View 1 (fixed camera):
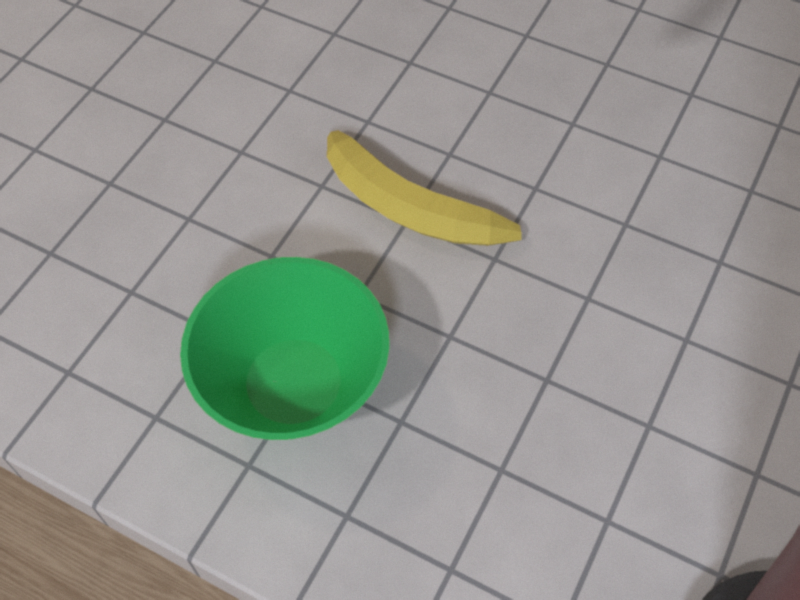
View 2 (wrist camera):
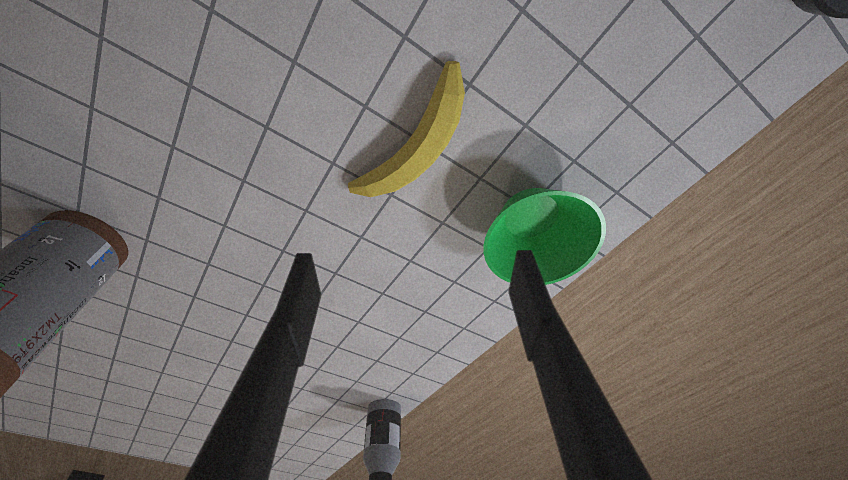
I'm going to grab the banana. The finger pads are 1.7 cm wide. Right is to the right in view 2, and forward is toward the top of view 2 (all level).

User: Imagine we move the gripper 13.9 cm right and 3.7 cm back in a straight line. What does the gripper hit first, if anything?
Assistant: Nothing
